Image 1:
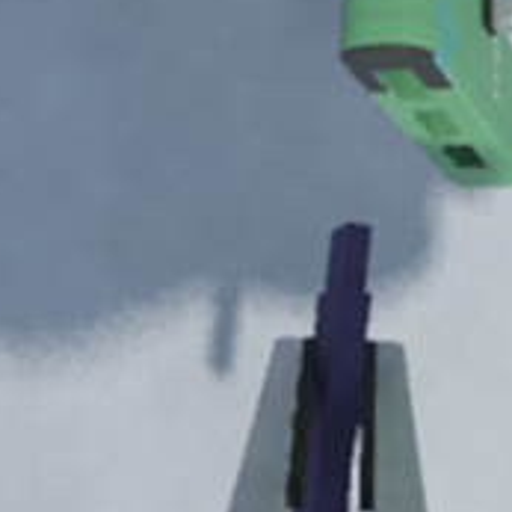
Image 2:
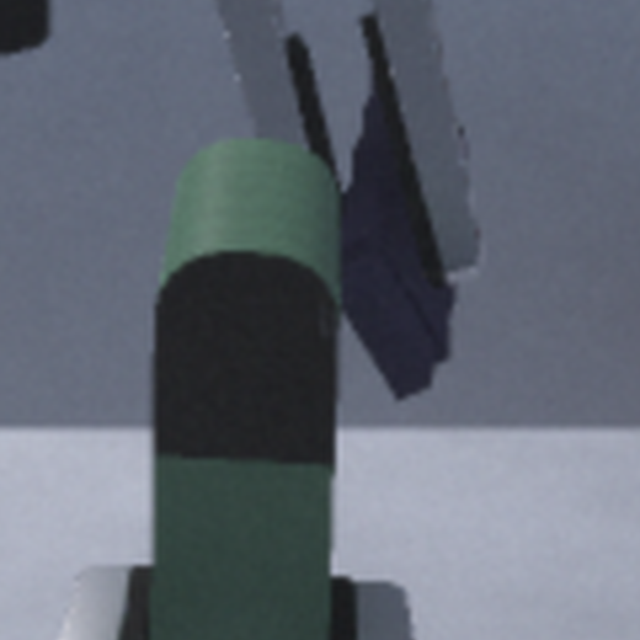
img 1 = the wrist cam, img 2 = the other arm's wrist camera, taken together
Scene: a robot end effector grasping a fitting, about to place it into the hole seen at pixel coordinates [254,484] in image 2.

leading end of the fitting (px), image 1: (351, 227)
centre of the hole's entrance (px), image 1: (436, 124)
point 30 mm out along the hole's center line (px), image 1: (433, 308)
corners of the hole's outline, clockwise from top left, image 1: (409, 112), (442, 110), (463, 136), (431, 138)
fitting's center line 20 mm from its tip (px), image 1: (336, 358)
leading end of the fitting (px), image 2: (384, 346)
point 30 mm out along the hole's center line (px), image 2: (264, 334)
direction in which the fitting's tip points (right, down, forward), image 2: [-0.18, 0.19, -0.96]
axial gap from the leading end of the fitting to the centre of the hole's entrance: 18 mm
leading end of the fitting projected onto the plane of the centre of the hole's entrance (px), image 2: (388, 440)
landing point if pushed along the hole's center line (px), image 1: (357, 118)
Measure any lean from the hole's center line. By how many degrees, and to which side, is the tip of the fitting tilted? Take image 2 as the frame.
5° to the left
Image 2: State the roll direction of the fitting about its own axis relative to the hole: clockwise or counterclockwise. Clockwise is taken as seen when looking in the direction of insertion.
clockwise
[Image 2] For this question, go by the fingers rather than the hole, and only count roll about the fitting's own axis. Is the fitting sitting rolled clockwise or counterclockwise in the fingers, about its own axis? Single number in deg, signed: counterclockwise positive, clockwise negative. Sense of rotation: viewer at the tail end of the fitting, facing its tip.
-14
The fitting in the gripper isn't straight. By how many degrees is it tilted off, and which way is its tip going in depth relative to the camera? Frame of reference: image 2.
3°, tip toward the camera
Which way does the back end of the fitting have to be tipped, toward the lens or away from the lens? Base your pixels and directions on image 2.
Toward the lens
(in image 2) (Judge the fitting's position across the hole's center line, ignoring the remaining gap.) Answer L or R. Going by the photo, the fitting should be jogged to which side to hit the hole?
L
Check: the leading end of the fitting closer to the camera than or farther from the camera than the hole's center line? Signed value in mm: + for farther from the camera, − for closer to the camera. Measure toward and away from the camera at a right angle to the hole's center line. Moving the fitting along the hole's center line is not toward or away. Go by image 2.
-5
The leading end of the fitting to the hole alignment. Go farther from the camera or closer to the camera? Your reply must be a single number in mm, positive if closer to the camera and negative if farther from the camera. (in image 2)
-5
